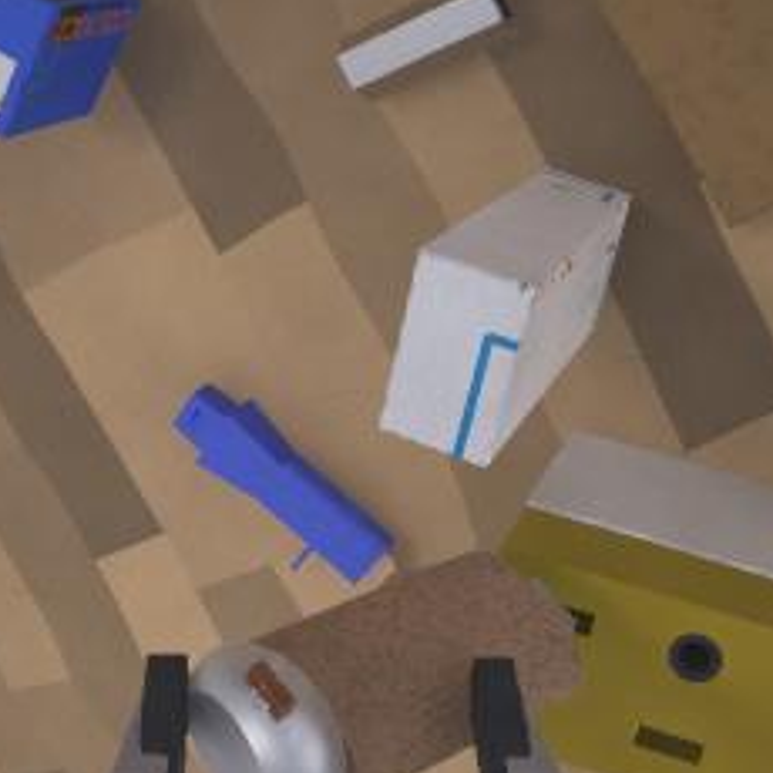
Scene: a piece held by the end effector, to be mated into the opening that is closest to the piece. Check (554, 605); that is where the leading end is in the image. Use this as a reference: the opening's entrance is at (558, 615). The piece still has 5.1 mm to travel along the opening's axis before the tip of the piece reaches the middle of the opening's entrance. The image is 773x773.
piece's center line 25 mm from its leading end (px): (441, 657)
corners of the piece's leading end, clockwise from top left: (538, 577), (577, 622), (571, 633), (531, 588)
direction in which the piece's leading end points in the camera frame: [0.82, -0.35, 0.46]
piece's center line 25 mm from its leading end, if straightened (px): (512, 682)
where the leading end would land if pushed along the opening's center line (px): (561, 591)

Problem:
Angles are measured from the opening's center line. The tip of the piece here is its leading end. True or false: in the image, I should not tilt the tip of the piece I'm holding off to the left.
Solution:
False

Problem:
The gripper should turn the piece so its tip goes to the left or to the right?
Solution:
So the tip goes to the left.

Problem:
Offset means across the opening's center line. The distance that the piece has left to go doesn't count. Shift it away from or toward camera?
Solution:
Away

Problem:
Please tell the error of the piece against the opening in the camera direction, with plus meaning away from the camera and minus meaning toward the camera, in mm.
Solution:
-4.5 mm

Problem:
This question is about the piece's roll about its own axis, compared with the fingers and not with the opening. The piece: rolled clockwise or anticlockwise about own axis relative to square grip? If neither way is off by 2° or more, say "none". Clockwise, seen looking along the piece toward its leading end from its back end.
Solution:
clockwise

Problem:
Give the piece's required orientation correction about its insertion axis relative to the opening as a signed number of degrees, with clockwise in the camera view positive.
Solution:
-18°

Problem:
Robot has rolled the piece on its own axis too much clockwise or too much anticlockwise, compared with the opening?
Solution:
clockwise

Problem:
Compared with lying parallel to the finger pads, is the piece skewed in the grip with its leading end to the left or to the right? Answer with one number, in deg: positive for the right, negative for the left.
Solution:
+54

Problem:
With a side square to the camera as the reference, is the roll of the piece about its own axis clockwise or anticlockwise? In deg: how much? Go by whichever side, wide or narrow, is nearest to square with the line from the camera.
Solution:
25° anticlockwise

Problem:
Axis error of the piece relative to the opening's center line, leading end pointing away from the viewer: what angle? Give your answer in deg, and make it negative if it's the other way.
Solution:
-11

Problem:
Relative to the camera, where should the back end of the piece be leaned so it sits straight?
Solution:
Toward the camera
